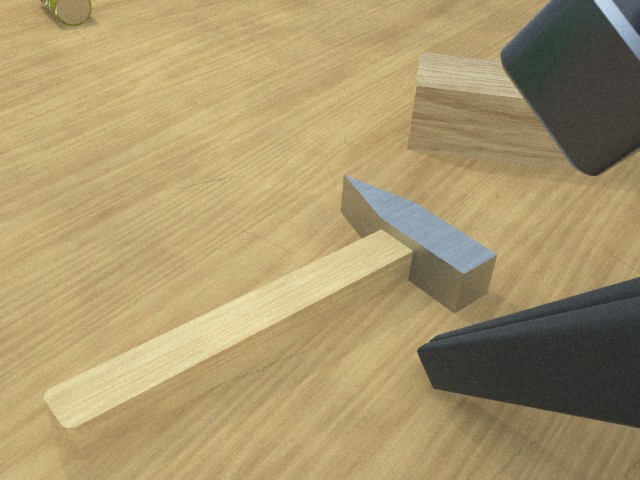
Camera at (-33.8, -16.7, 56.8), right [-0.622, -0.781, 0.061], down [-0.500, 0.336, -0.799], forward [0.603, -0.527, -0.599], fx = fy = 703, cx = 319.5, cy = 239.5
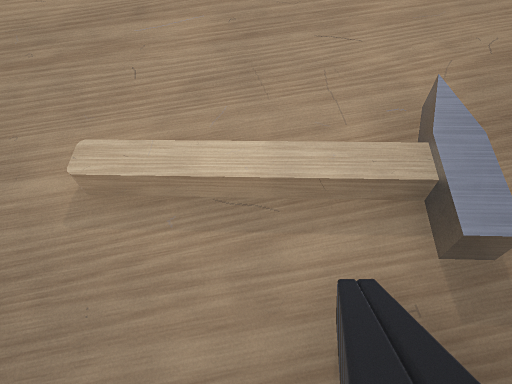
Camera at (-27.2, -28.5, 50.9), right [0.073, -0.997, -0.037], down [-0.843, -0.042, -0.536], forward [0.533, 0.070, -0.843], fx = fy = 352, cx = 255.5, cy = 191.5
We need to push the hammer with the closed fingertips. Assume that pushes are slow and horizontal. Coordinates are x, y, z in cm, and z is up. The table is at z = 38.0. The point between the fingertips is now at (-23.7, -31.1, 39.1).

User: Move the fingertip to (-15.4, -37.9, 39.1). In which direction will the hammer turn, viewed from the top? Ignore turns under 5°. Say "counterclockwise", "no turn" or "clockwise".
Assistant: counterclockwise
